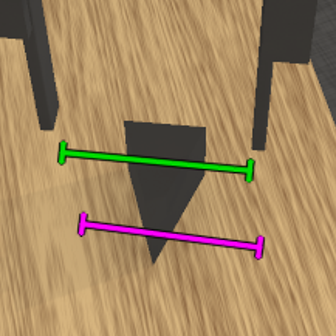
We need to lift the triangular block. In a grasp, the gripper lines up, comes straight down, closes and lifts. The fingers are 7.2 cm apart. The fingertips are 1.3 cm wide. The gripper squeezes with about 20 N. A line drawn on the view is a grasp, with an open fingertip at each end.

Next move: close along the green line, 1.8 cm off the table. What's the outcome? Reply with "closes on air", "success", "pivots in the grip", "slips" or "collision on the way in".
success
